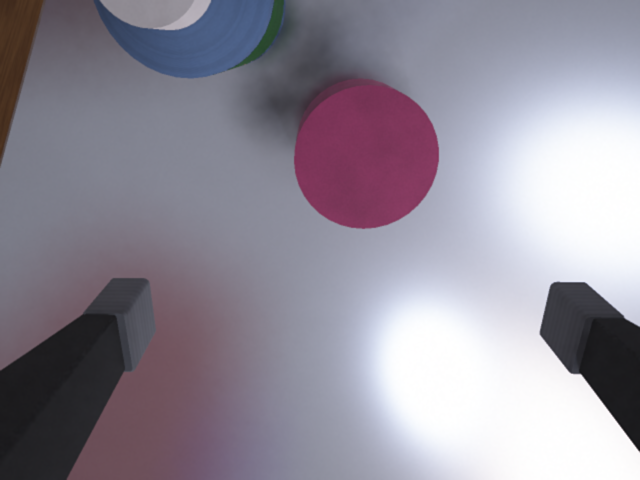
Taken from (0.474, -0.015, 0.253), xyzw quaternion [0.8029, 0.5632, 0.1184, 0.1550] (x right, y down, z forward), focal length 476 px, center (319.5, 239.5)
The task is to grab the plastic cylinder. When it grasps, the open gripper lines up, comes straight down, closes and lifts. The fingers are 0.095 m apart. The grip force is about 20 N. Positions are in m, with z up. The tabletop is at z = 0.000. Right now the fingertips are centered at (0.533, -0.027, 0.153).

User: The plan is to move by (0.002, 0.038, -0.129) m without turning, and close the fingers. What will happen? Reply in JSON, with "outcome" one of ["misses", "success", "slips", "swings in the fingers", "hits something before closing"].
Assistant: {"outcome": "hits something before closing"}
